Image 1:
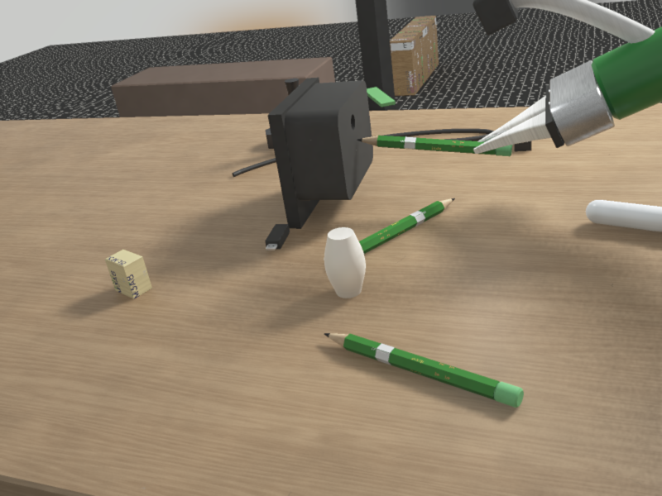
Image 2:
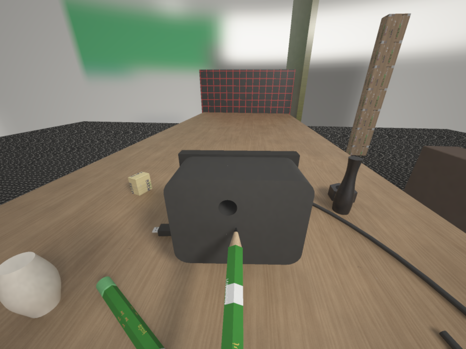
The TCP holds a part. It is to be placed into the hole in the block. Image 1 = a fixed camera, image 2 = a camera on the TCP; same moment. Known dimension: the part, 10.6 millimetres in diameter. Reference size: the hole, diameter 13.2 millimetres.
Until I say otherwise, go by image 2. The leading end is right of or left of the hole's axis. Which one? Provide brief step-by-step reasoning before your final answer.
Leading end at [236, 228], hole at [227, 208]
Gap along the axis ≈ 0.2 mm
Pushed straight in, it lands at [236, 227]
Its miss has a component of 9.3 px right
Scale that way ≈ 1.4 px/mm
Offset = 9.3 / 1.4 = 6.6 mm
=> right
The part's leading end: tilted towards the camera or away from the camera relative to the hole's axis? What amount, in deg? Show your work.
If it were straight, the part would be seen about 42° from end-on
It's seen about 48° from end-on
Its back end leans 48 - 42 = 6° away from the camera, so its leading end points towards the camera
=> towards, 6°
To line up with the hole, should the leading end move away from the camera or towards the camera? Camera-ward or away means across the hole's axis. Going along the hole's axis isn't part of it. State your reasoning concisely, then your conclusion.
Image 2: leading end at [236, 228], hole at [227, 208]
Image 1: leading end at [357, 139], hole at [353, 122]
Let g be the gap along the axis, d the offset away from image 2's camera, and s the offset to the right in image 2
s ≈ 6.6 mm
In image 2 it looks 13.9 mm out along the axis: 0.59 g + 0.81 d - 0.04 s = 13.9
In image 1 it looks 3.1 mm out along the axis: 0.97 g + 0.07 d + 0.25 s = 3.1
Solving: g = 0.2 mm, d = 17.3 mm
=> towards
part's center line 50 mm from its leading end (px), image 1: [415, 143]
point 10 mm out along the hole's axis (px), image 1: [364, 121]
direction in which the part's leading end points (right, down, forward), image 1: [-0.96, -0.11, 0.26]
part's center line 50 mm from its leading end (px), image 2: [233, 307]
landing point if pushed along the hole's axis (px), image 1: [357, 139]
